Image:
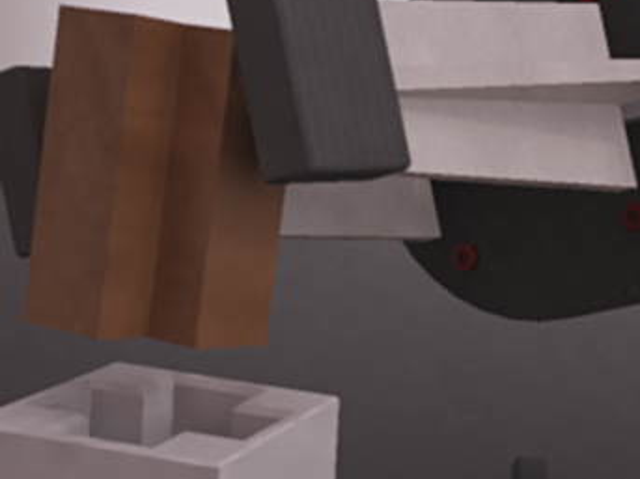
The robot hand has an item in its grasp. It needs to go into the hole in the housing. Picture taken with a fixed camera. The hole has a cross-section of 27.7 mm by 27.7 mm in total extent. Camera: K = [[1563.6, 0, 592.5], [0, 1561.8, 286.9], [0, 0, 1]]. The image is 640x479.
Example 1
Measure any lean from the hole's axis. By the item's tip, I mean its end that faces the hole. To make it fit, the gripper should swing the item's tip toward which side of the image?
Right
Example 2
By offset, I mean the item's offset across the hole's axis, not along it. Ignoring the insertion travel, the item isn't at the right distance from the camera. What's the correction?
Move it farther from the camera.
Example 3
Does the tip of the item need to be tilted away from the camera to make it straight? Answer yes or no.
yes
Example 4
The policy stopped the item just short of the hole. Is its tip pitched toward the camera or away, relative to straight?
Its tip is pitched toward the camera.
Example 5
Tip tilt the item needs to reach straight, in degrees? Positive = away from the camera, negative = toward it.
+5°
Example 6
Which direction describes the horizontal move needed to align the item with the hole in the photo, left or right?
Right
